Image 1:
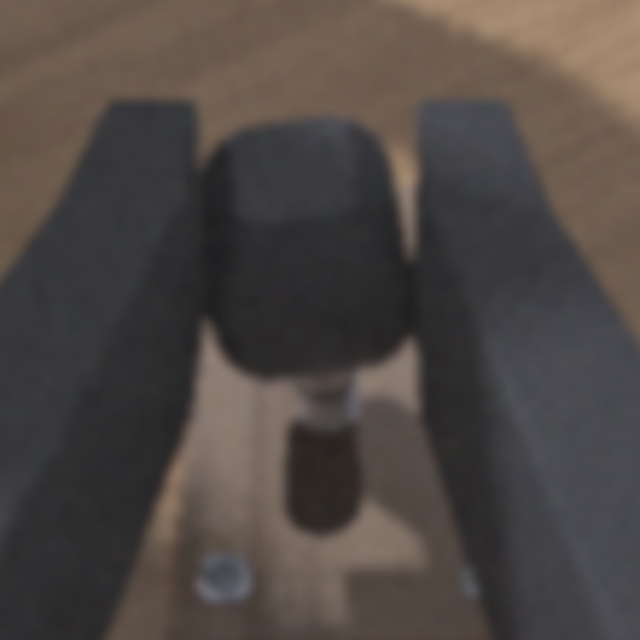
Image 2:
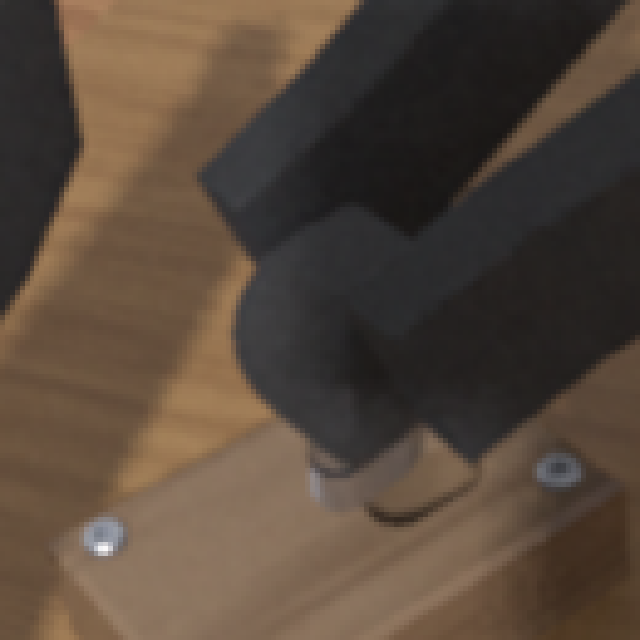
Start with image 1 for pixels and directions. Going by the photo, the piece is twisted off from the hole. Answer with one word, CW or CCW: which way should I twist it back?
CW

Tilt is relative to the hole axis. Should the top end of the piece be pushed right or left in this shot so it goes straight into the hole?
Right.

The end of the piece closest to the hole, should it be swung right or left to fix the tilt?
It should be swung left.

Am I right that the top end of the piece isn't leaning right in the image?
Yes

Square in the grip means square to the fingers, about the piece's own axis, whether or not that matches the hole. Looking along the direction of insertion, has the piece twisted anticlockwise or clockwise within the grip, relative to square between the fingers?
anticlockwise

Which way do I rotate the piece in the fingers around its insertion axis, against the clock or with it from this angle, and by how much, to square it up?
With the clock, 7°

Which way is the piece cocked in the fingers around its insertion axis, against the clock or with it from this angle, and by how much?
Against the clock, 7°

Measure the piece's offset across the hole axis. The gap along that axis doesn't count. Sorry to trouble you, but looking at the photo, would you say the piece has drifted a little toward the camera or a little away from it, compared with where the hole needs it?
away
